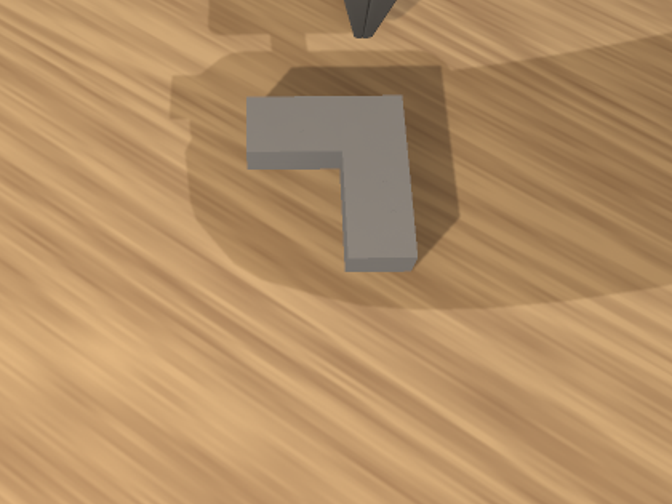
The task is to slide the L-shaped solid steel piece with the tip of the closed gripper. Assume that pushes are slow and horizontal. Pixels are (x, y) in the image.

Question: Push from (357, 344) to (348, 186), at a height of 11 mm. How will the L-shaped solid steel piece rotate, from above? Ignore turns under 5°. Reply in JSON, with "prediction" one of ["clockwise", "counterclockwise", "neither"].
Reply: {"prediction": "neither"}
